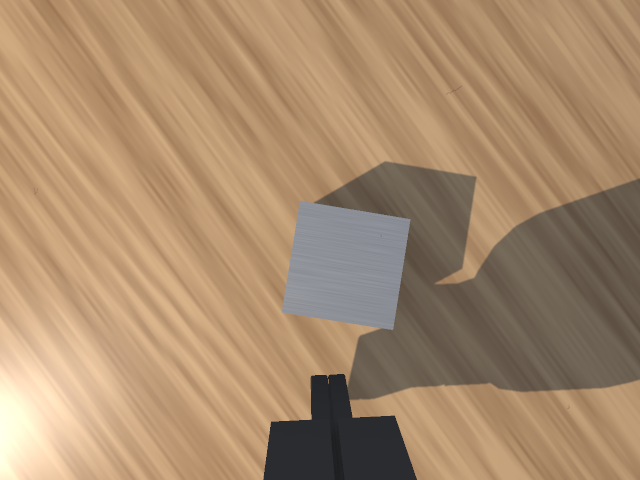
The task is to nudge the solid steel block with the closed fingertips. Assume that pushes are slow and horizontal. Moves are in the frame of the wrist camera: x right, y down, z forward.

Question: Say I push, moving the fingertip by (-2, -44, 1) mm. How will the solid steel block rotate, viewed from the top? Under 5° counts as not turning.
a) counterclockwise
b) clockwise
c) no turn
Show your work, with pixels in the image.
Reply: The push goes from (328, 401) to (321, 278).
In the image, it goes mostly up.
The center of mass is at (342, 263).
The push's line passes left of the center of mass.
Pushing up, left of the center of mass, turns it clockwise.
Answer: b

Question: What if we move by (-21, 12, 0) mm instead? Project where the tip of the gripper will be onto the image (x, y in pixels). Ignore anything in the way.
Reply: (270, 435)
